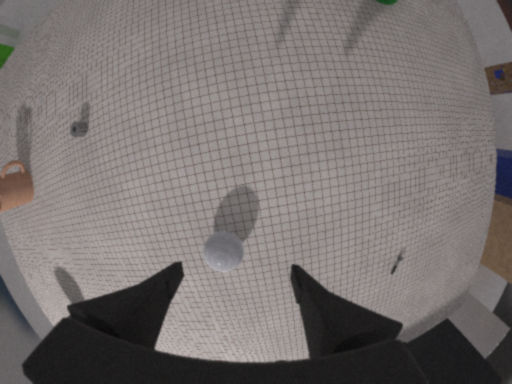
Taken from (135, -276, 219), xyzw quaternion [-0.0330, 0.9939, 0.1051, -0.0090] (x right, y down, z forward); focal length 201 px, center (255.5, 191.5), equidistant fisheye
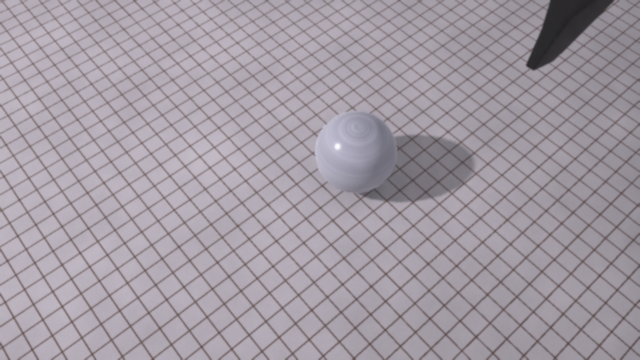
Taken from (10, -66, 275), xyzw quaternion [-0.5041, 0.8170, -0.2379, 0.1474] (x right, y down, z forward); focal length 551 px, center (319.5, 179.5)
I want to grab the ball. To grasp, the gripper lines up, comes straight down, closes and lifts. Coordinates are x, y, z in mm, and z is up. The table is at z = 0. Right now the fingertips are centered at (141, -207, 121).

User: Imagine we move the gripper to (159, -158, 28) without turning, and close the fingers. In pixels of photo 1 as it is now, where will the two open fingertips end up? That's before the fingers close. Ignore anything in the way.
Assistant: (197, 257) and (254, 259)

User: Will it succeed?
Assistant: Yes.

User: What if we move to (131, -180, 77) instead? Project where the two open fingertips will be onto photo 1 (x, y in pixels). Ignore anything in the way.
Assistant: (213, 267) and (289, 268)

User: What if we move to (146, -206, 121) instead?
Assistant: (176, 268) and (282, 272)

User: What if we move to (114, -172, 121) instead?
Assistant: (227, 313) and (320, 310)

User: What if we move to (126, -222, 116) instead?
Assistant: (208, 246) and (317, 245)

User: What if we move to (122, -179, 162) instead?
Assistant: (203, 354) and (328, 351)

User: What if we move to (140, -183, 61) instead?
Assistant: (206, 254) and (277, 255)

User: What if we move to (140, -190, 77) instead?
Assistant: (201, 256) and (279, 258)
